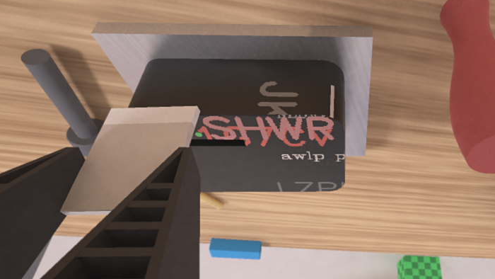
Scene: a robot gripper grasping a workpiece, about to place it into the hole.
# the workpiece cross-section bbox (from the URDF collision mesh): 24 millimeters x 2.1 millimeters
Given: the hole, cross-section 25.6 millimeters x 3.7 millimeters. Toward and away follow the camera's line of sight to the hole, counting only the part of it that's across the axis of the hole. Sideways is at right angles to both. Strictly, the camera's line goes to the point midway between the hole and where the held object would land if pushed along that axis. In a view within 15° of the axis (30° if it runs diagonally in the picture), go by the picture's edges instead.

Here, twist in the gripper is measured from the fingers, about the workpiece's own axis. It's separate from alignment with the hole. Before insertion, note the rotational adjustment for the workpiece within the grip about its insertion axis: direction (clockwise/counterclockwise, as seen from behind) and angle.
Clockwise, 4°
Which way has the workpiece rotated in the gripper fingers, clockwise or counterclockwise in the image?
Counterclockwise
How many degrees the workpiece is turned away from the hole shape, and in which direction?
4° counterclockwise
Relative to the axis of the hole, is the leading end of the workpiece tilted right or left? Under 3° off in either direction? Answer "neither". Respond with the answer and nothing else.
neither
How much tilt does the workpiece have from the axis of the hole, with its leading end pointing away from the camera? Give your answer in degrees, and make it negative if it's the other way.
0
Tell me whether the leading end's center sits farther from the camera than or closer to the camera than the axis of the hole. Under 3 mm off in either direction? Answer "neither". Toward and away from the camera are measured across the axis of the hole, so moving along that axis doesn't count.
closer
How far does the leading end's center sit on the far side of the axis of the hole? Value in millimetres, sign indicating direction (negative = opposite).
-10
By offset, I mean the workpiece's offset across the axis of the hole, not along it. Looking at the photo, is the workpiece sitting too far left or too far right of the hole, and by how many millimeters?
Too far left, 15 mm
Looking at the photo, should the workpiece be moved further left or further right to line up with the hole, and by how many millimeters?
Further right, 15 mm
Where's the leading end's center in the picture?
[156, 109]
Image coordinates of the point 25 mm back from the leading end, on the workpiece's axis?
[124, 186]
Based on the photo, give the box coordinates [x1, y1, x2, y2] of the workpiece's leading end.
[111, 105, 200, 113]
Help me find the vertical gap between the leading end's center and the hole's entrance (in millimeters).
0 mm
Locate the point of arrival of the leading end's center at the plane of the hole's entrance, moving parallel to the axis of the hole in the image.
[156, 108]
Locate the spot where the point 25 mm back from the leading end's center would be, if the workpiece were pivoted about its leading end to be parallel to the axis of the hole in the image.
[126, 187]
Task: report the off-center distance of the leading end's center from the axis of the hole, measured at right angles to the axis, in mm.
18 mm
